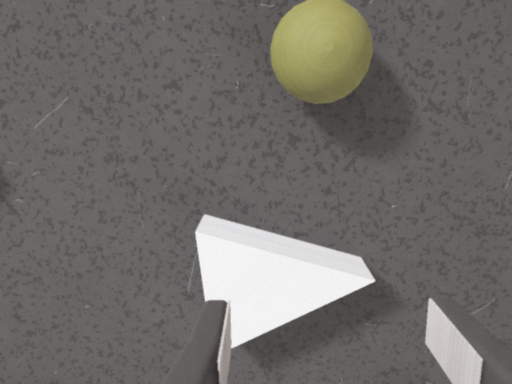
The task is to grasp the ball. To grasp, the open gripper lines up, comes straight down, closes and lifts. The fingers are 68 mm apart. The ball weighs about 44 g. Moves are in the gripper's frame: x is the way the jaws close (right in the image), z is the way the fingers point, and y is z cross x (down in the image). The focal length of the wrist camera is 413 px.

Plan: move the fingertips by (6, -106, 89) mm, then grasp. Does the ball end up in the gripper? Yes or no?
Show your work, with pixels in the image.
Open fingertips: (249, 38) and (385, 36)
Their height above the table: 32 mm
Way in: clear.
The fingers overlap it by 20 mm from their tips.
Width at the pads: 49 mm
Once gripped, the pads press on it about 10° from head-on.
Weight: about 44 g
Center of mass: (320, 52), 6 mm horizontally from the middle of where it's gripped
The pads can hold that.
Answer: Yes

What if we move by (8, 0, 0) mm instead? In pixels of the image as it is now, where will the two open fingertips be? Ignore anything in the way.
(252, 321) and (448, 320)

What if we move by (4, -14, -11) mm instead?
(240, 301) and (457, 300)

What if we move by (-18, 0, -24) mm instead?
(165, 364) and (396, 363)

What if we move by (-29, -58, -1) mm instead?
(136, 158) and (350, 155)

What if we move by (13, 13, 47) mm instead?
(267, 293) and (414, 292)
